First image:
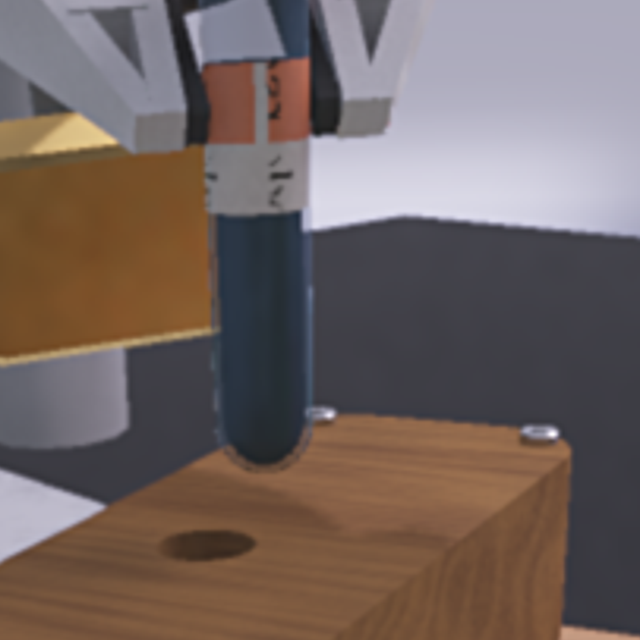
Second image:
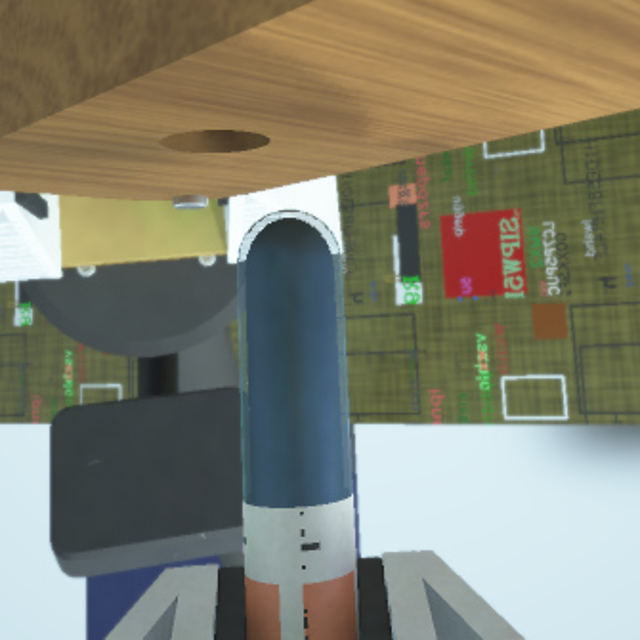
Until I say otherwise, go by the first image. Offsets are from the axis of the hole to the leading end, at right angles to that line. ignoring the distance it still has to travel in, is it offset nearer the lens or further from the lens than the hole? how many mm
further from the lens, 2 mm
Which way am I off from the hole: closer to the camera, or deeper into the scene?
Deeper into the scene.
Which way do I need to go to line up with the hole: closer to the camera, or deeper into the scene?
Closer to the camera.
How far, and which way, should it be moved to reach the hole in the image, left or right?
6 mm left
